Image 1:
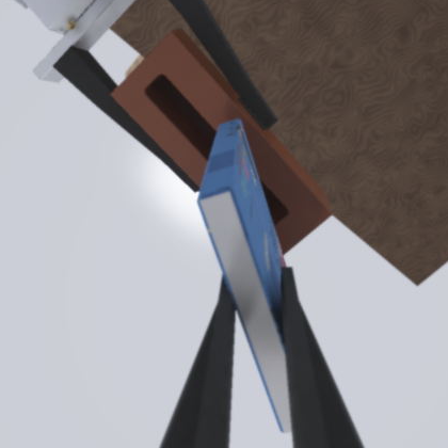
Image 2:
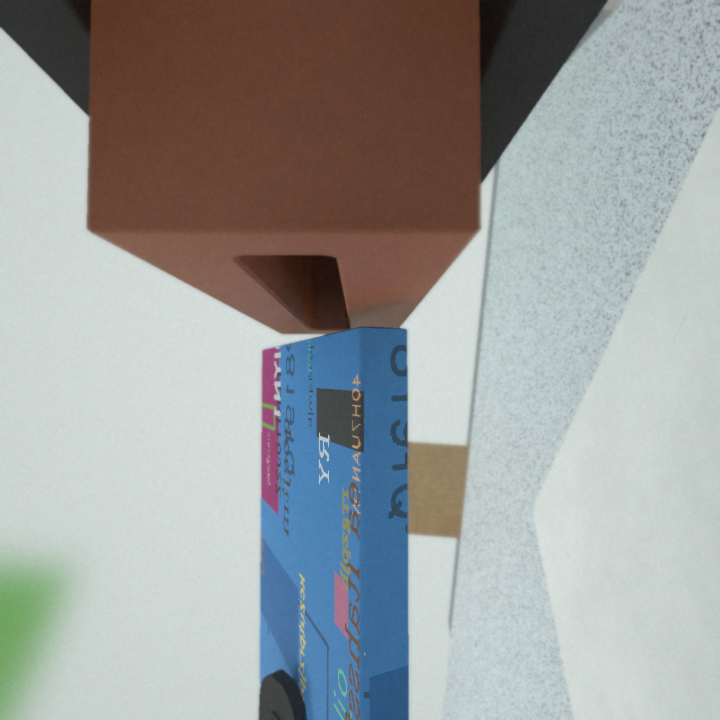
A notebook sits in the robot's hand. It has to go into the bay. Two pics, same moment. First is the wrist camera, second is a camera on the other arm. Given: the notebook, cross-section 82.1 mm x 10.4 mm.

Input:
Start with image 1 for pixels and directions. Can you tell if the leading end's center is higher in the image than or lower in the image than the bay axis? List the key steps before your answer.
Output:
Leading end at (256, 209), bay at (219, 154)
Gap along the axis ≈ 4.5 mm
Pushed straight in, it lands at (256, 206)
Its miss has a component of 51.5 px down in the image
Scale that way ≈ 2.15 px/mm
Offset = 51.5 / 2.15 = 24.0 mm
Final answer: lower
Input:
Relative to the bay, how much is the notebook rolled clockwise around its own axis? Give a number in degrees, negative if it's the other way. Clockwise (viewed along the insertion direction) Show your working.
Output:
Across its leading end, its midline runs from (246, 212) to (267, 205)
Matched to the bay, that would run from (248, 216) to (265, 201)
So it's rolled about 25° clockwise
Final answer: 25
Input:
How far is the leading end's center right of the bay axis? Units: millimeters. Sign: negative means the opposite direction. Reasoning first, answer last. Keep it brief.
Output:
Leading end at (256, 209), bay at (219, 154)
Gap along the axis ≈ 4.5 mm
Pushed straight in, it lands at (256, 206)
Its miss has a component of 36.0 px right
Scale that way ≈ 2.18 px/mm
Offset = 36.0 / 2.18 = 16.5 mm
Final answer: 16.5
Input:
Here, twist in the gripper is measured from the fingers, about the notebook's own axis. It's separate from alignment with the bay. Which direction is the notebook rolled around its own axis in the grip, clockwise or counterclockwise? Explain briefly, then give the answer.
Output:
Across its leading end, its midline runs from (246, 212) to (267, 205)
Square in the fingers, that would run from (245, 209) to (268, 208)
So it's rolled about 16° counterclockwise
Final answer: counterclockwise
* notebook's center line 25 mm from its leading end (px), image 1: (257, 226)
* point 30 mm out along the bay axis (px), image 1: (216, 171)
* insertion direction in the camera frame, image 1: [-0.02, -0.44, 0.90]
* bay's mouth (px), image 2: (317, 309)
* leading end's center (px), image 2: (314, 342)
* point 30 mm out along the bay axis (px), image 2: (317, 456)
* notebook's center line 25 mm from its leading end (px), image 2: (313, 435)
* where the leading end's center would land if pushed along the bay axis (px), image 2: (314, 325)
